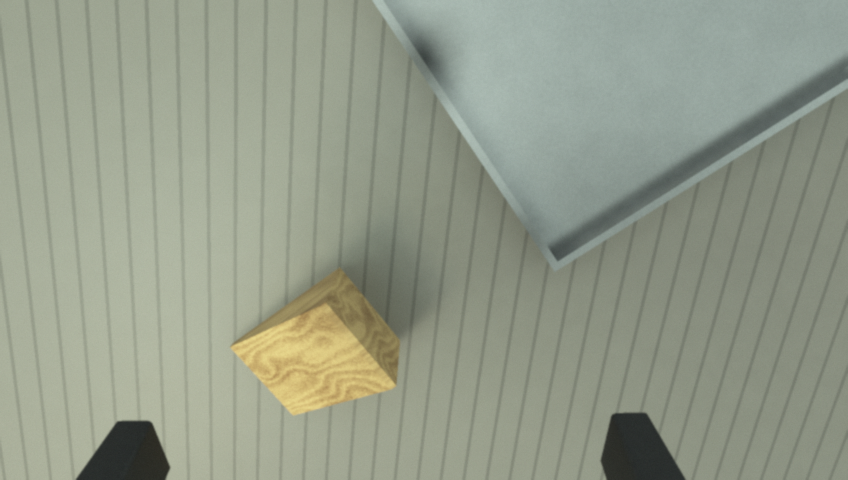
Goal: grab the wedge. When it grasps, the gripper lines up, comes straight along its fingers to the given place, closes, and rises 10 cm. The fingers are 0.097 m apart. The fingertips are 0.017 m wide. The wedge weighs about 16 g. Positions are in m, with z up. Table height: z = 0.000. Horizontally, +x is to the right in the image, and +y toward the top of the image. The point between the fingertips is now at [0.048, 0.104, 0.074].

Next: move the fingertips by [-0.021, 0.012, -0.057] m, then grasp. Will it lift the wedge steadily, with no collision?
No
